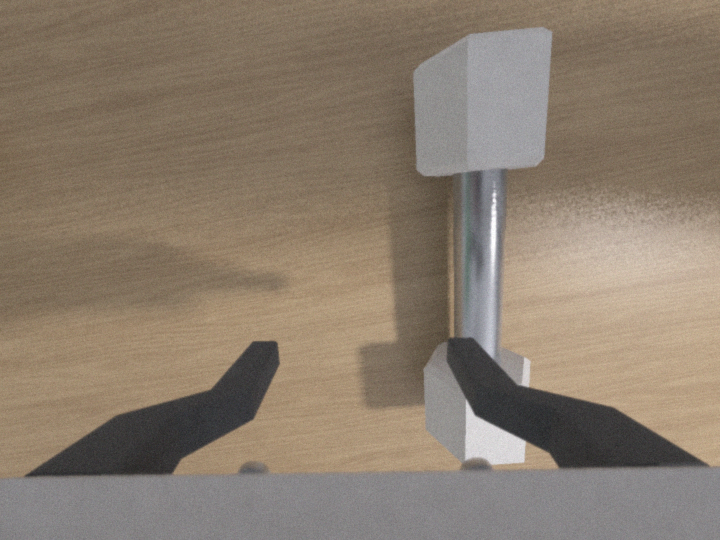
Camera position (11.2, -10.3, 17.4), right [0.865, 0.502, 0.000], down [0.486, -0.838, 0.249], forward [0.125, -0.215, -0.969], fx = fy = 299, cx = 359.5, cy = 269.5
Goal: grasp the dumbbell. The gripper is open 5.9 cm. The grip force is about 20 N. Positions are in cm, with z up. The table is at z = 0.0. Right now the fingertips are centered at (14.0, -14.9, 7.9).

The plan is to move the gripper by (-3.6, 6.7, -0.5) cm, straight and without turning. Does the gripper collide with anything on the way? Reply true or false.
false

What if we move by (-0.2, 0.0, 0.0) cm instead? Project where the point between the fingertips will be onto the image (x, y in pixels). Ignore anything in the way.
(358, 350)
